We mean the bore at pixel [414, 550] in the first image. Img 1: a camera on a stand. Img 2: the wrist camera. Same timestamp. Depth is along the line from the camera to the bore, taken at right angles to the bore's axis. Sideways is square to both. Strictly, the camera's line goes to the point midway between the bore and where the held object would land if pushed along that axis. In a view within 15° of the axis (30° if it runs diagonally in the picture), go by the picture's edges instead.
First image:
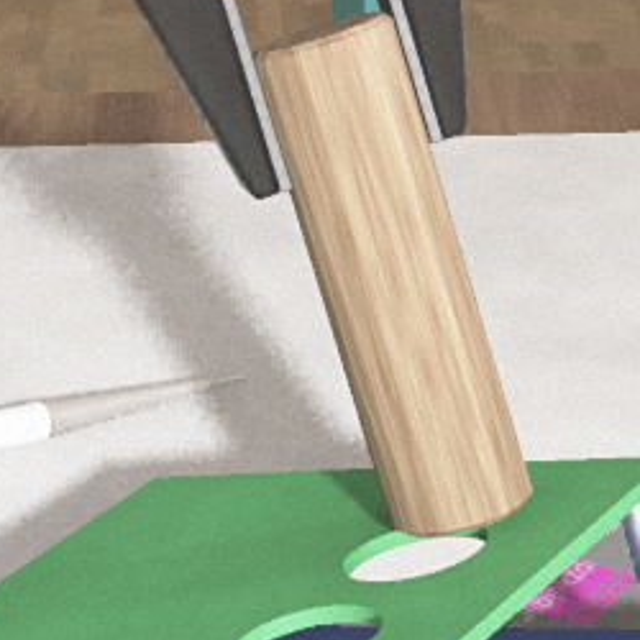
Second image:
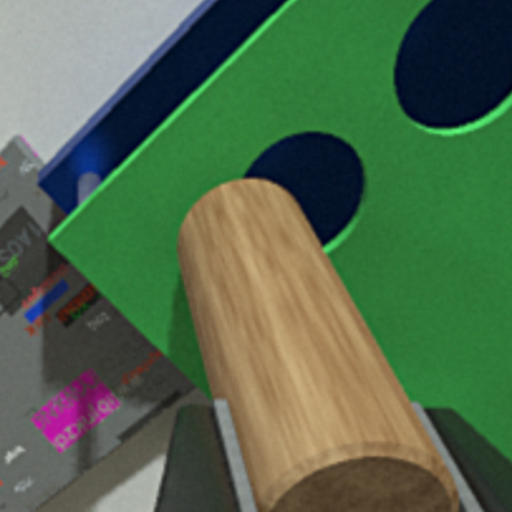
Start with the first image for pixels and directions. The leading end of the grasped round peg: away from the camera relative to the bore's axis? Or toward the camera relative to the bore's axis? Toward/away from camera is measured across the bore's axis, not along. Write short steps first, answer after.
The first image: tip at (463,512), bore at (414,550)
The second image: tip at (239,240), bore at (301,200)
Let g be the gap along the axis, d the offset away from the first image's camera, and s the offset to the right in the first image
s ≈ 8.7 mm
In the first image it looks 4.0 mm out along the axis: 0.94 g + 0.33 d = 4.0
In the second image it looks -12.0 mm across the axis (right is positive): -0.74 d - 0.67 s = -12.0
Solving: g = 1.3 mm, d = 8.3 mm
Answer: Away

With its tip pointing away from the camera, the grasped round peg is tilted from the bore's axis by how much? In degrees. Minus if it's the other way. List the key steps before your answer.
Tip at (463,512)
50 mm back along its center line: (372,211)
If it were straight, that would be at (377,211)
The difference has a component of 1.3 px away from the camera
At about 1.29 px/mm, that's 1.3 / 1.29 = 1.0 mm
Its back end leans asin(1.0 / 50) = 1° that way, so its tip points toward the camera
Answer: -1

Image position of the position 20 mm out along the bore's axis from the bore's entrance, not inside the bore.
(379,430)

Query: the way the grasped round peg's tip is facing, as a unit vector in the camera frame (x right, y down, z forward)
[0.31, 0.94, 0.13]

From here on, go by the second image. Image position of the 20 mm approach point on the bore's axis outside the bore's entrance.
(327,243)

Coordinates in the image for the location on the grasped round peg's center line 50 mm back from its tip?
(298,389)

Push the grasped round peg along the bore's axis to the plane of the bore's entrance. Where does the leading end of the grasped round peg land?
(238,237)

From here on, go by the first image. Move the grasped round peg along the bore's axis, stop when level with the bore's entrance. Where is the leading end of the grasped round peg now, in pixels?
(465,520)
